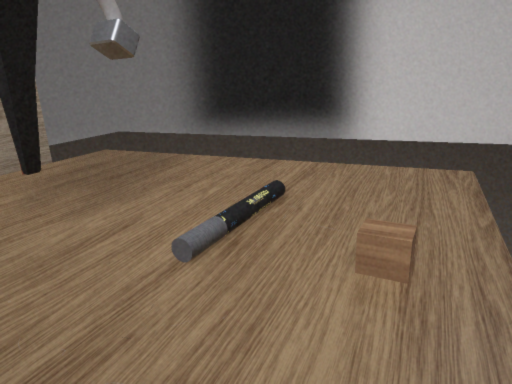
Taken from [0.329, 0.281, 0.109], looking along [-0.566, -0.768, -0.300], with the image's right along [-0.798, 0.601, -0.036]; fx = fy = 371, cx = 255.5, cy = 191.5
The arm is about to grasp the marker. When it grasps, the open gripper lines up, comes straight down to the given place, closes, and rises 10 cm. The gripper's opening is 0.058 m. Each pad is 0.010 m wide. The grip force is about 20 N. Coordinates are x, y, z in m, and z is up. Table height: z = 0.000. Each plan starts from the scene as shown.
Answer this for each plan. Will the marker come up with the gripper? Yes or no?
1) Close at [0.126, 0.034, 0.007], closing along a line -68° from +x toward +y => Yes
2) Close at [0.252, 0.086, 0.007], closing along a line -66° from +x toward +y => No
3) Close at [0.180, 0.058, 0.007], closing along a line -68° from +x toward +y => Yes
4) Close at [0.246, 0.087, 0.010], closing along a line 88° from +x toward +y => No
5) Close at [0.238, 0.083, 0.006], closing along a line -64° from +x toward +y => Yes
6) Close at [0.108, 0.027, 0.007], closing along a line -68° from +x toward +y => No
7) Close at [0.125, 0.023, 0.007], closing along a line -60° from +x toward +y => Yes
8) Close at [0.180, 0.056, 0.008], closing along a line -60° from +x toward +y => Yes
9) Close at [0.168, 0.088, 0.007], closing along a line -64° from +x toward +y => No
